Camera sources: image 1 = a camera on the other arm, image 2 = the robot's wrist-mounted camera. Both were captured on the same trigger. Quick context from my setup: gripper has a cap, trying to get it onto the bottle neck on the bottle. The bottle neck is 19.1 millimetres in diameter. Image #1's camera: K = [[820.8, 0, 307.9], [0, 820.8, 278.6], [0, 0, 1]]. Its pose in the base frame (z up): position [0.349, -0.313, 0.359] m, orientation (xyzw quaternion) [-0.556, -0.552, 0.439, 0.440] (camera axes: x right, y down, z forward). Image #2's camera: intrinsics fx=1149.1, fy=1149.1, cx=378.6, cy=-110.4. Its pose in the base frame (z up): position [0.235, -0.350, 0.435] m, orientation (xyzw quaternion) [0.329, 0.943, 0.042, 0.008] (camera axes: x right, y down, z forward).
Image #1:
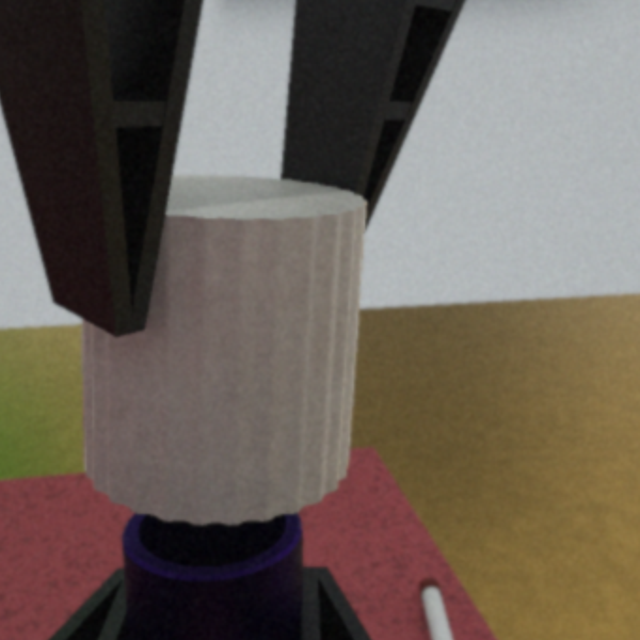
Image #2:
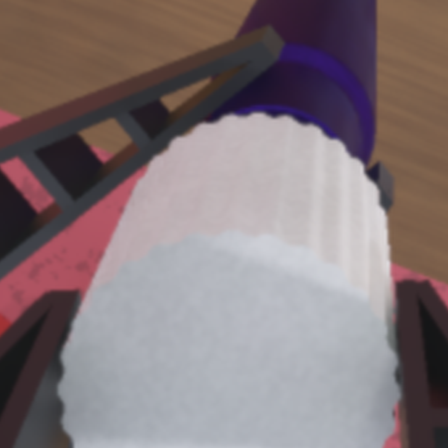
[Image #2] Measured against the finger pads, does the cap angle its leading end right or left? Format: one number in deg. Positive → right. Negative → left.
0
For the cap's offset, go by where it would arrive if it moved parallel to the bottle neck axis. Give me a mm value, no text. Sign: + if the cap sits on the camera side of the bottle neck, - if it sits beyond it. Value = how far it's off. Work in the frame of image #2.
-2
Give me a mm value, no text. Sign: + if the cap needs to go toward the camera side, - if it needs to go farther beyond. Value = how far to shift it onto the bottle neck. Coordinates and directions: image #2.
2
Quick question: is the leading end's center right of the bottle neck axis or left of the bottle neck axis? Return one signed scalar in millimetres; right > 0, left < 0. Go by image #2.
0
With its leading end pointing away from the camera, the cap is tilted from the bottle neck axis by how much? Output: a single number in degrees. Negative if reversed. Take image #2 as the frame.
-2
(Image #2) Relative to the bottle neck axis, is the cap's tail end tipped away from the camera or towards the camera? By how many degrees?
Away, 2°
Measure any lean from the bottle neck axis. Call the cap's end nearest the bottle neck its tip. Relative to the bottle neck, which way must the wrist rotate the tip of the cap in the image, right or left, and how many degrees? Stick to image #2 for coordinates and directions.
Right, 2 degrees
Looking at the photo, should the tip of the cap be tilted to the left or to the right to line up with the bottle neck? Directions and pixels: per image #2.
To the right.
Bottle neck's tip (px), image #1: (212, 524)
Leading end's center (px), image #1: (218, 454)
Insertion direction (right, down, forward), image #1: [0.00, 0.97, 0.24]
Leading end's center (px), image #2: (256, 239)
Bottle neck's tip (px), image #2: (269, 192)
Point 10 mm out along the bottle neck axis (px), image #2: (260, 227)
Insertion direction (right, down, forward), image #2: [0.00, -0.09, 1.00]
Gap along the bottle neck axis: 9 mm
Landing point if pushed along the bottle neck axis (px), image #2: (264, 207)
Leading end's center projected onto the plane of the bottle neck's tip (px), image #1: (221, 532)
